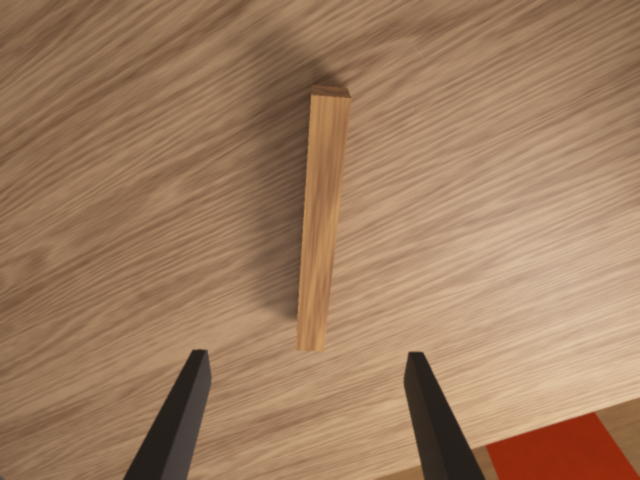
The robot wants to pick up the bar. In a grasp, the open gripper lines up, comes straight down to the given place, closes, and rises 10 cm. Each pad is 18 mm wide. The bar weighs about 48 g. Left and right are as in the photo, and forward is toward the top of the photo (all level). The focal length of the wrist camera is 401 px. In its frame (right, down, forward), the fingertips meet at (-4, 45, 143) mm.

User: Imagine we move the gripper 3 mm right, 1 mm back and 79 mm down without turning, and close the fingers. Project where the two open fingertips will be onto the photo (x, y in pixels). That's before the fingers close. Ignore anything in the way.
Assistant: (248, 249) and (381, 251)

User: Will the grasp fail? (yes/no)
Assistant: yes

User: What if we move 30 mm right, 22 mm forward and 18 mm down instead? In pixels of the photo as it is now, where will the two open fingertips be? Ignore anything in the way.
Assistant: (295, 283) and (483, 286)

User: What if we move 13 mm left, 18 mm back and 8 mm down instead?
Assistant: (188, 381) and (365, 382)

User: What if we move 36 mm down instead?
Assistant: (228, 300) and (389, 302)

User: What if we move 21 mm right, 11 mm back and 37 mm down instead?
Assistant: (278, 318) and (432, 320)

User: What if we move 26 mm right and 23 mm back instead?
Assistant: (285, 406) and (466, 407)

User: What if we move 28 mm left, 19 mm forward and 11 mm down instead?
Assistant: (129, 302) and (327, 304)

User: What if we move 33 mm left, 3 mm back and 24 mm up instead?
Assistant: (84, 431) and (313, 433)

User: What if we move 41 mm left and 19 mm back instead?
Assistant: (108, 399) and (294, 401)
